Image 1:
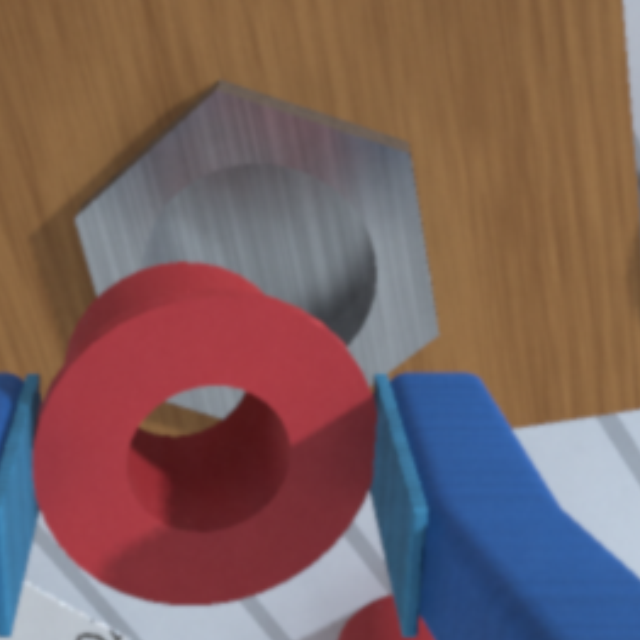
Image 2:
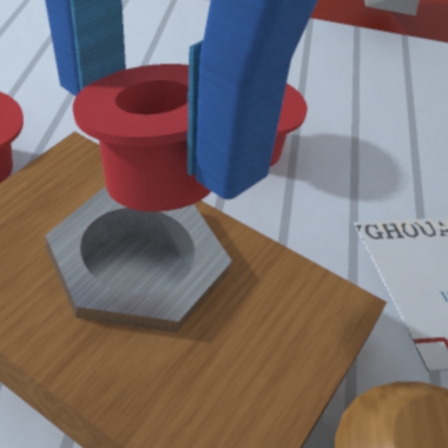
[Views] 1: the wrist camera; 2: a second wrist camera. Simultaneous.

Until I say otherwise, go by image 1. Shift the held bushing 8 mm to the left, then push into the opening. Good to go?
No. That move goes the wrong way. Swing the held bushing's tail end 14° to the left and 3° away from the viewer, pivoting on its leading end. Move the held bushing 8 mm to the right. Then push it straight in.
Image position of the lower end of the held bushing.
(179, 370)
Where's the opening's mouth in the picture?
(258, 277)
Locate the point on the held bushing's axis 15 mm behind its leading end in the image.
(200, 434)
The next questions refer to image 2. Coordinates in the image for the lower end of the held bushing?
(161, 179)
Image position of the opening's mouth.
(138, 248)
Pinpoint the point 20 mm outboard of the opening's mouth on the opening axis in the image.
(143, 192)
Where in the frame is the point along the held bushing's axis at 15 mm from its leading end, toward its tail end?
(155, 119)
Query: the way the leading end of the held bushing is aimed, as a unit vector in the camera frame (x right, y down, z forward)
[0.11, 0.83, 0.54]
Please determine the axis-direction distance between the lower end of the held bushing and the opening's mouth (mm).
31
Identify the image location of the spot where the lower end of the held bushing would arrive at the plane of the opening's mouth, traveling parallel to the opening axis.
(150, 268)
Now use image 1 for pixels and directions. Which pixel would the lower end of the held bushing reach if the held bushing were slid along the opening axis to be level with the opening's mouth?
(202, 260)
